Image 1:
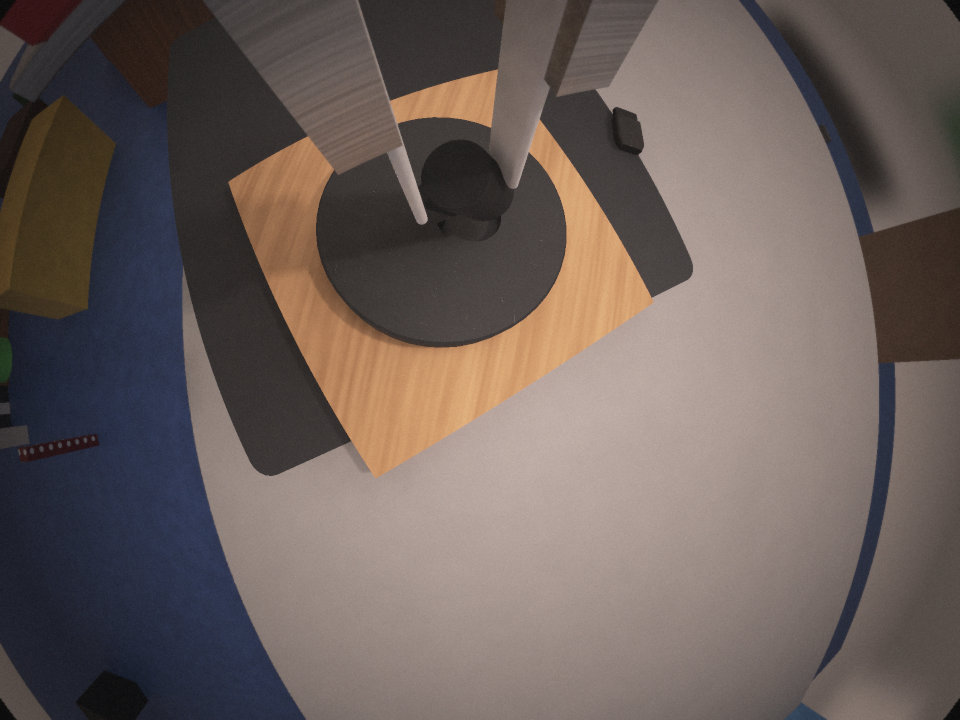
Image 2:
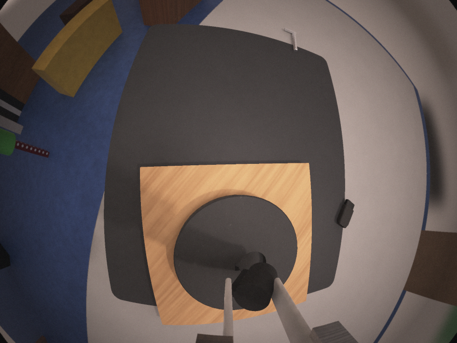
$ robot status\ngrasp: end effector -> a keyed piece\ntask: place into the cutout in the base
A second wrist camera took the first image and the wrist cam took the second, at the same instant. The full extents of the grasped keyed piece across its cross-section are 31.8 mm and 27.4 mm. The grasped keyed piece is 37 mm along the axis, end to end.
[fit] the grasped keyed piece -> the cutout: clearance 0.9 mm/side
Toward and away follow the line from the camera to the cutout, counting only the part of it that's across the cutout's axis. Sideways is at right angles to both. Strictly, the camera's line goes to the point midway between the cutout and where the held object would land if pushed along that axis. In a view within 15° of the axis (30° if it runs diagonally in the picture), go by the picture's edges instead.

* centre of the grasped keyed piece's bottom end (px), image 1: [484, 192]
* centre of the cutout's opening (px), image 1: [473, 215]
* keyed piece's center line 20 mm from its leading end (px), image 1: [470, 183]
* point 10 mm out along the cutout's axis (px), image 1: [477, 207]
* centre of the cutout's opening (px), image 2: [253, 264]
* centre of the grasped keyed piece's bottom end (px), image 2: [262, 275]
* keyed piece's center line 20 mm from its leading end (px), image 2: [257, 286]
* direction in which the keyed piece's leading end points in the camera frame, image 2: [0.38, 0.06, 0.92]
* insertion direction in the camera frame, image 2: [-0.18, 0.11, 0.98]
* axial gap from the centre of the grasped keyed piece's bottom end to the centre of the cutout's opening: 26.1 mm
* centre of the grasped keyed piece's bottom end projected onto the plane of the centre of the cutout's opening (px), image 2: [253, 264]
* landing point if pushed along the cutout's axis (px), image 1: [474, 215]

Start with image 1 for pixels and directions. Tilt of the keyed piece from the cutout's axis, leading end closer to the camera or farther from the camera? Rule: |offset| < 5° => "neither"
farther

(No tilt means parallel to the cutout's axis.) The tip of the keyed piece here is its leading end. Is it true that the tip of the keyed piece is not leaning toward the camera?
Yes

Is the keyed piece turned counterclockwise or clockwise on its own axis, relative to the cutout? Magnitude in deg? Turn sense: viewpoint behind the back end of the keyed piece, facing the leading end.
6° clockwise

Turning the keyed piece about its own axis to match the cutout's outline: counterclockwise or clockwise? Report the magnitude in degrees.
6° counterclockwise

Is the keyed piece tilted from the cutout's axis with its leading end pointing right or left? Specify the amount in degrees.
20° right

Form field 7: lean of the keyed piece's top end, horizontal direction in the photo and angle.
Left, 20°

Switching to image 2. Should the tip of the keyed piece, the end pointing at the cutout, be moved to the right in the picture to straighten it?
No

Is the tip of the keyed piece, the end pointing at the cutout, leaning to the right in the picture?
Yes
